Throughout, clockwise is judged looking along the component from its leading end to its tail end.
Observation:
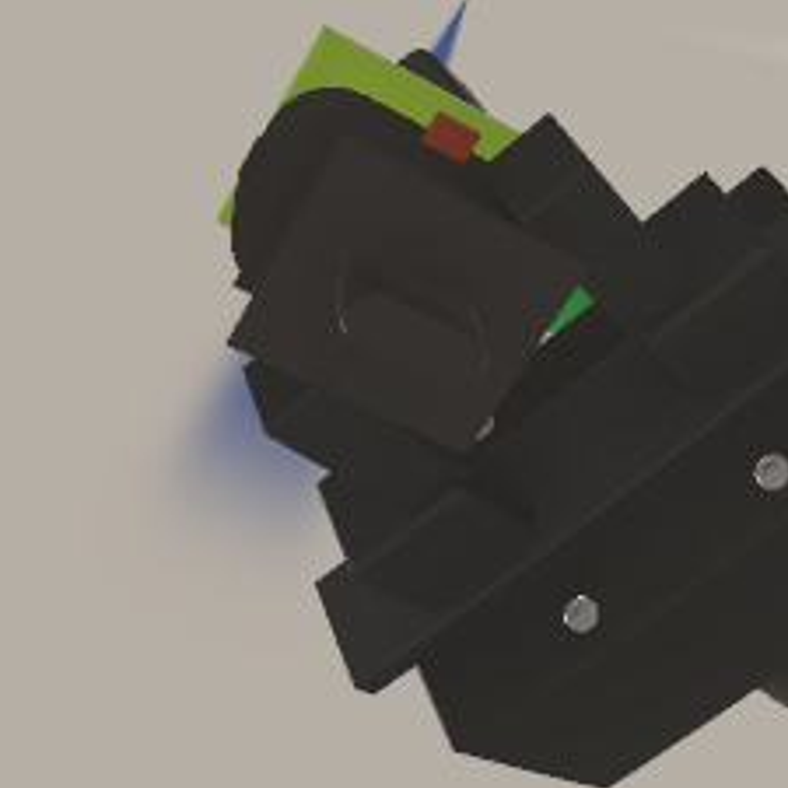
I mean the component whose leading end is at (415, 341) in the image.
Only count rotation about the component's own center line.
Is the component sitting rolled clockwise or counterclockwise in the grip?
counterclockwise

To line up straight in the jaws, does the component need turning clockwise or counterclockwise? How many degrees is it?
clockwise, 19.3°
